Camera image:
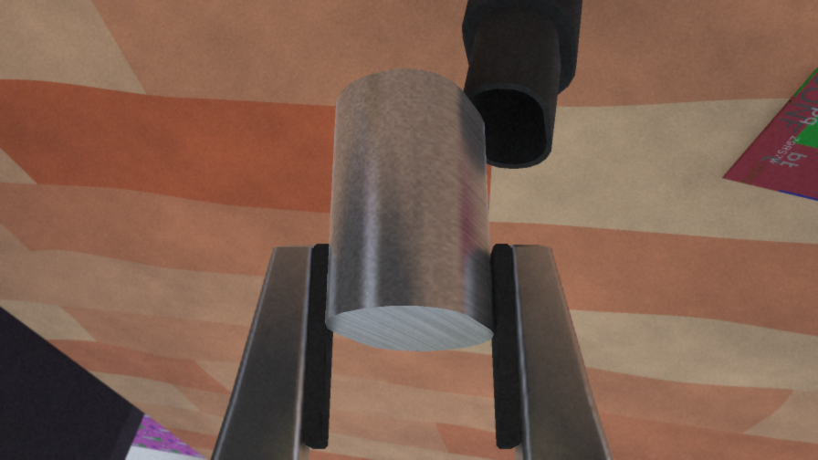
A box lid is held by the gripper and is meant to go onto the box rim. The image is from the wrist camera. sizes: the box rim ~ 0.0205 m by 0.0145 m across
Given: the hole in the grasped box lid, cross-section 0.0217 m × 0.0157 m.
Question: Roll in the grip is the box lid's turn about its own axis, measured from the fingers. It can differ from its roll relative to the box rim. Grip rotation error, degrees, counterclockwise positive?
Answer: +27°

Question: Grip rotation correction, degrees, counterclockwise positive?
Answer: -27°

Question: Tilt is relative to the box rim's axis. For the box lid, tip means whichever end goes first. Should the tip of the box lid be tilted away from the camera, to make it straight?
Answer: Yes

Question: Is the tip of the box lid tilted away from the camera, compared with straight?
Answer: No

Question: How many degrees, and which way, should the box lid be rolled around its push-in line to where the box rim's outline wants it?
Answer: 11° clockwise.

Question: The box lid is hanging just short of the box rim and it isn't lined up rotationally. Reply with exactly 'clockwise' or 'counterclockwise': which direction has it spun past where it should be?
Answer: counterclockwise

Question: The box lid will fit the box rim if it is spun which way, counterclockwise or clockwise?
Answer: clockwise

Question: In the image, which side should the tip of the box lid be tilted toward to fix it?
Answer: Right

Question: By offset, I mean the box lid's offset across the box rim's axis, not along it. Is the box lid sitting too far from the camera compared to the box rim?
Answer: No

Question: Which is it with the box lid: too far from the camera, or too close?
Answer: Too close to the camera, 3.7 mm.

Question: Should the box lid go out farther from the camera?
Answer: Yes

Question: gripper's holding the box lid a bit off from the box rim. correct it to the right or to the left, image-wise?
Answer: to the right
